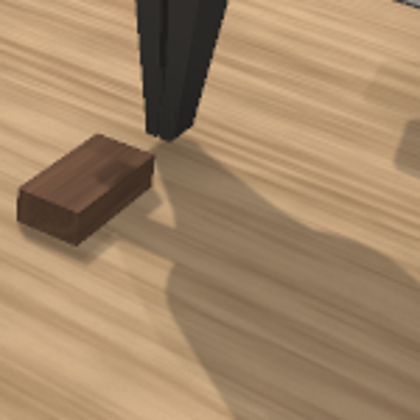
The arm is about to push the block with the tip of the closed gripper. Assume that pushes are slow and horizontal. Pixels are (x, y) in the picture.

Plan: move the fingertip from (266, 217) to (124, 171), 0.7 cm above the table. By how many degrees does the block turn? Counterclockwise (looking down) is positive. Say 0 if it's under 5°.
22
